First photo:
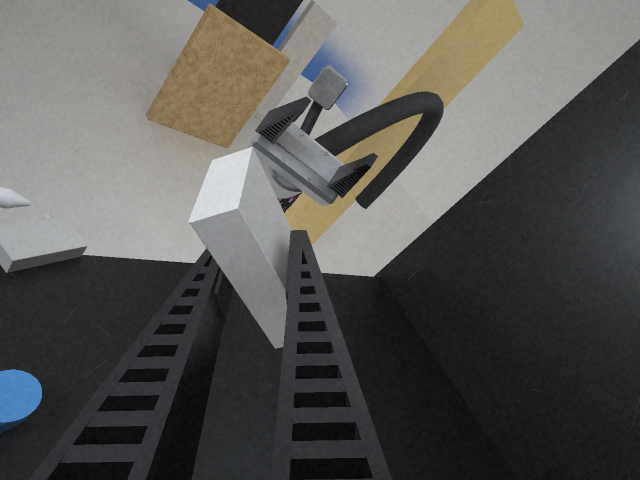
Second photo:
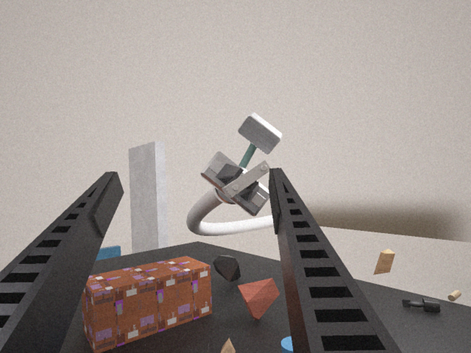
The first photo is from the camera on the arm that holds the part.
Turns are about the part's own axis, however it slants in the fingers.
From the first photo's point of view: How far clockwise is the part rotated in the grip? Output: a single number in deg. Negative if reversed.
-17
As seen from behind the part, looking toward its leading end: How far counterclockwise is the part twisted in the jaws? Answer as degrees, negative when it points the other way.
17
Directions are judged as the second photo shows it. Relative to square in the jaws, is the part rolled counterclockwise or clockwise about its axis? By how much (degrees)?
Clockwise, 17°
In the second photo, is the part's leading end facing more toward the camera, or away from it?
Toward
